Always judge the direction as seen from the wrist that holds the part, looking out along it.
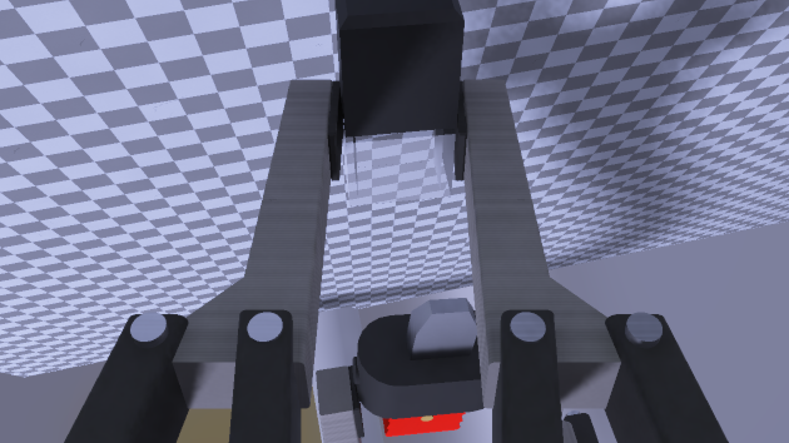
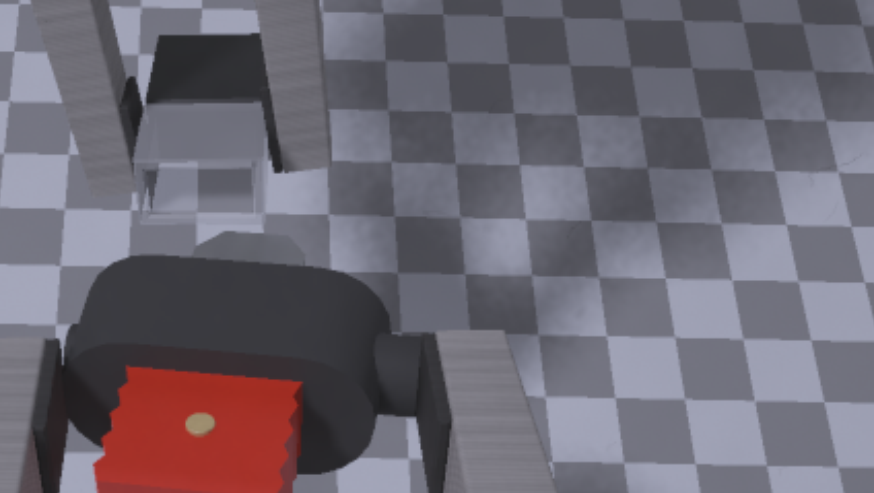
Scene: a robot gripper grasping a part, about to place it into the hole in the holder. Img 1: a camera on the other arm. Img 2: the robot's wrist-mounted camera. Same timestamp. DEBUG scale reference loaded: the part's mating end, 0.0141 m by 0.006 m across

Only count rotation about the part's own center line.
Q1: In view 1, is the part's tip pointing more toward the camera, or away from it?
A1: Toward
